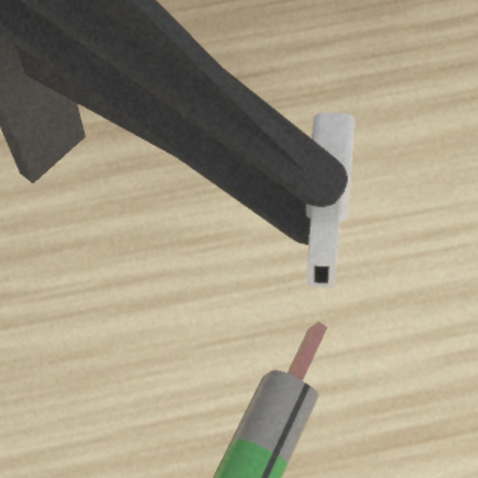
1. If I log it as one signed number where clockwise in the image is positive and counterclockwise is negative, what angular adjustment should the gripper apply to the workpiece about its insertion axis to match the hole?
-24°
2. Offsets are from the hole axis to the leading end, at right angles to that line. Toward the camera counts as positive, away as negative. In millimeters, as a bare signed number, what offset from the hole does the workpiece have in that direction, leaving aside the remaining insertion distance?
-16.5
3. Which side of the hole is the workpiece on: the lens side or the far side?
the far side
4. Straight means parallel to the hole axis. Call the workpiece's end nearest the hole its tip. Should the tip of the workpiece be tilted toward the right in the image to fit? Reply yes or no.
no
